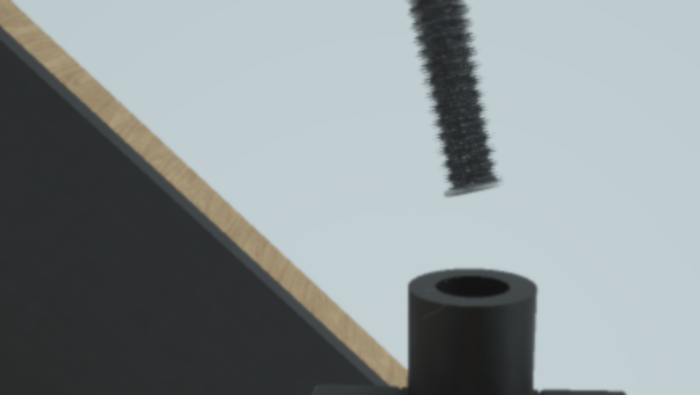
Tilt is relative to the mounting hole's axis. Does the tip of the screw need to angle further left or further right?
Further left

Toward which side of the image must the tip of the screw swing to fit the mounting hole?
Left

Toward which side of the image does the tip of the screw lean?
Right

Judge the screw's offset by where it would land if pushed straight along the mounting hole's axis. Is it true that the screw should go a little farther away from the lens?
Yes

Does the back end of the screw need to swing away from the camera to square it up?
No

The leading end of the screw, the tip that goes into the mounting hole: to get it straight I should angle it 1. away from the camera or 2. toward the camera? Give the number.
1
